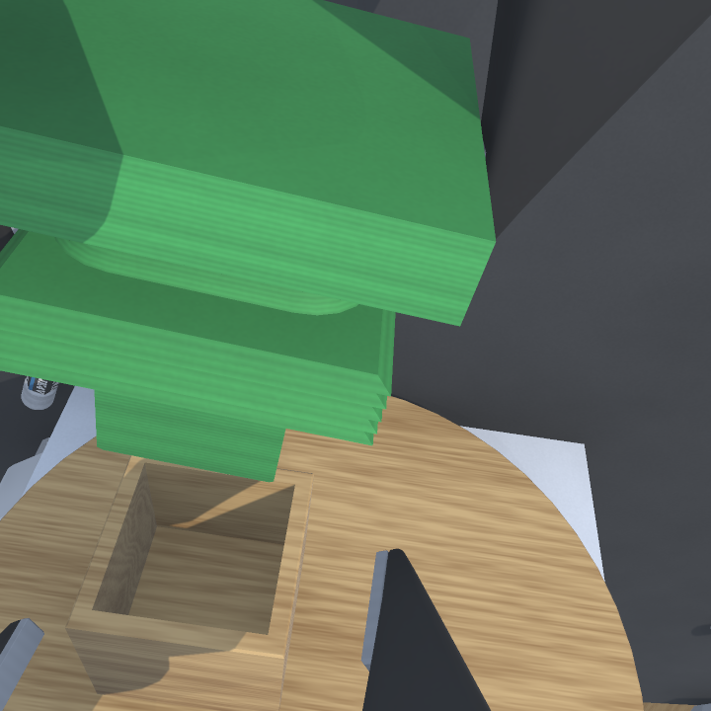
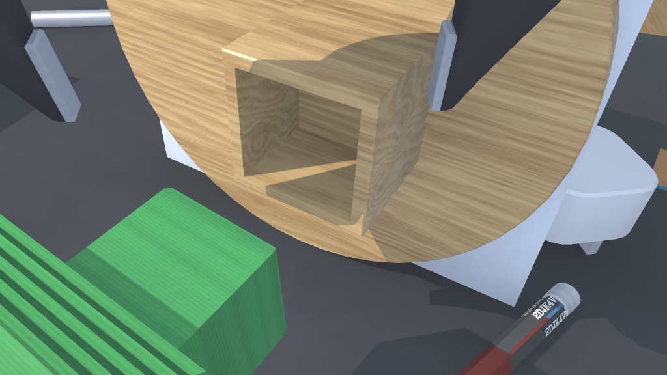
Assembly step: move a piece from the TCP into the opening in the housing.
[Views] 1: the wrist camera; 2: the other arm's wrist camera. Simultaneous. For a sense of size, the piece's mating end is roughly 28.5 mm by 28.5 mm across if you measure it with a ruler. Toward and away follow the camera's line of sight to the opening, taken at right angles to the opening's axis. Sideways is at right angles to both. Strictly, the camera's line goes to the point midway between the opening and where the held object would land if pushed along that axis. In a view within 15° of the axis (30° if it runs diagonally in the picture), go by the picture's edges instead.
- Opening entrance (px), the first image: (201, 542)
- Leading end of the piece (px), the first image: (206, 406)
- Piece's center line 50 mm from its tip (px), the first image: (234, 150)
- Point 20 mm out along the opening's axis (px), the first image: (196, 486)
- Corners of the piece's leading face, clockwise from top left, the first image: (151, 339), (292, 369), (268, 482), (103, 450)
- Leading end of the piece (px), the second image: (231, 259)
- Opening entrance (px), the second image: (294, 147)
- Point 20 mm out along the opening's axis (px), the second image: (242, 196)
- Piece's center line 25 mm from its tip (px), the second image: (137, 349)
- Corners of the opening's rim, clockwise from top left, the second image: (234, 67), (361, 109), (350, 221), (243, 176)
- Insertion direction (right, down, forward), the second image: [0.49, -0.55, 0.68]
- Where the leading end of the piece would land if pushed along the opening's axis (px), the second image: (298, 190)
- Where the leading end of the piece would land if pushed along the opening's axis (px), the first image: (211, 486)

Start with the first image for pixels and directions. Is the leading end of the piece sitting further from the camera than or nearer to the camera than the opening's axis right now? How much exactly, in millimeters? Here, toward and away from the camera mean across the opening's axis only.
Further, 12 mm

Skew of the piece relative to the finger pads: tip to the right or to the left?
Left

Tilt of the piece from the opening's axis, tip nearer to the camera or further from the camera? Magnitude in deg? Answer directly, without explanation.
Nearer, 3°

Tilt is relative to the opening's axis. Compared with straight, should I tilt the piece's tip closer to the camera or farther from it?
Farther from the camera.

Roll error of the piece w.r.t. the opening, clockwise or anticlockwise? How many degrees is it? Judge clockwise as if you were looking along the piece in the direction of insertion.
0°

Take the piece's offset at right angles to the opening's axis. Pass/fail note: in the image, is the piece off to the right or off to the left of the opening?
Off to the right

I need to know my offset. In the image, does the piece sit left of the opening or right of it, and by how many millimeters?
Right of it, 3 mm

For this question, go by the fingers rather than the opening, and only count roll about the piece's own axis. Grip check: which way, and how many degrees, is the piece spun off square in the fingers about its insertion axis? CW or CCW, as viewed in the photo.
CW 7°

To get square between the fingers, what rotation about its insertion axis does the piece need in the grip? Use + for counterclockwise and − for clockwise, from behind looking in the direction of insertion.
7°

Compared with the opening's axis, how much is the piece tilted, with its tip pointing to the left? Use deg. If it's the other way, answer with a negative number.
7

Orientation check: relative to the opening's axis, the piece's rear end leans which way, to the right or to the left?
Right
